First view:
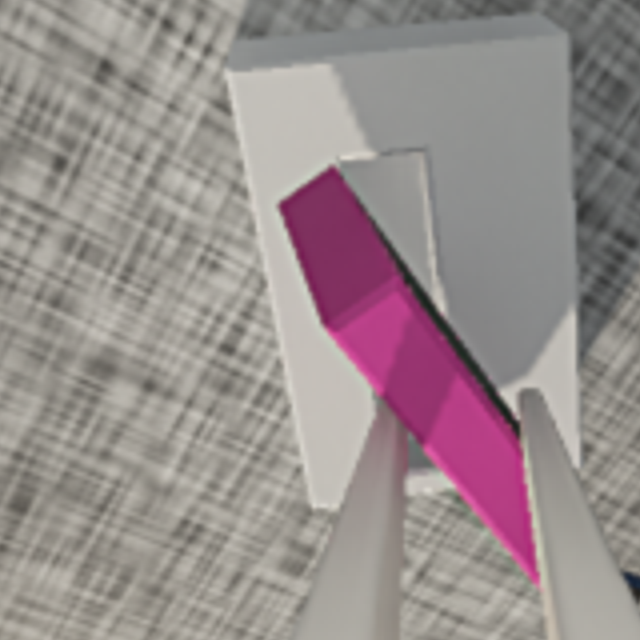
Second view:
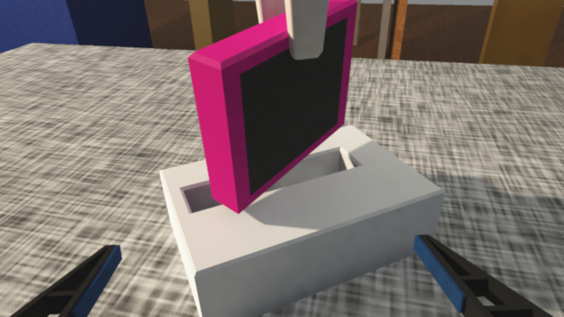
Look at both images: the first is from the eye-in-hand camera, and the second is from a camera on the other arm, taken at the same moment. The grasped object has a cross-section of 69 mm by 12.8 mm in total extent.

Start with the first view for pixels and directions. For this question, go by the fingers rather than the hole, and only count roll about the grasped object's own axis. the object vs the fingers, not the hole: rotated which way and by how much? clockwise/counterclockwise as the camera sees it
counterclockwise, 27°
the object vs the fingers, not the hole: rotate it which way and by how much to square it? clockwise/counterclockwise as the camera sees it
clockwise, 27°
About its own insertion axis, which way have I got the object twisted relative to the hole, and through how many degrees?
Counterclockwise, through 27 degrees.
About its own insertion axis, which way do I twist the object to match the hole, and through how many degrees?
Clockwise, through 27 degrees.
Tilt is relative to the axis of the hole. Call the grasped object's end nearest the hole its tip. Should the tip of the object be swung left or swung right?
It should be swung right.
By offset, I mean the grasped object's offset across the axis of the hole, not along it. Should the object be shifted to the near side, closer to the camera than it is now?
No
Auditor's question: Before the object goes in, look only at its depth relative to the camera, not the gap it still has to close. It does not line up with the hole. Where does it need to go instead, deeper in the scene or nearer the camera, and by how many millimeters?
Deeper in the scene, 5.2 mm
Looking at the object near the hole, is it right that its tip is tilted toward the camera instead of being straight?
Yes
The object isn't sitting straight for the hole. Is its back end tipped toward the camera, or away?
Away
